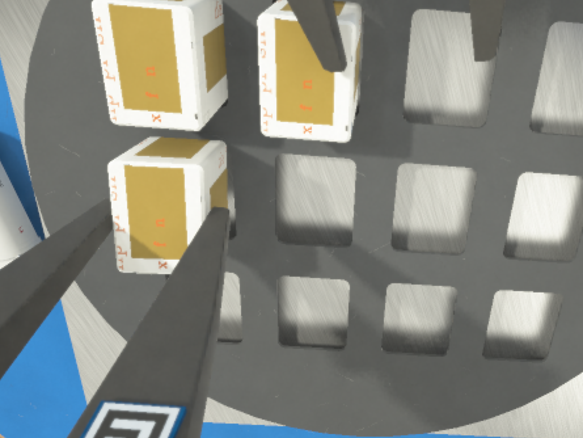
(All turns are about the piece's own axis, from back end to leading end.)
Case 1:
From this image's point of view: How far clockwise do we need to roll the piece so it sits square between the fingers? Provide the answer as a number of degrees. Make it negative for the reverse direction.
0.6
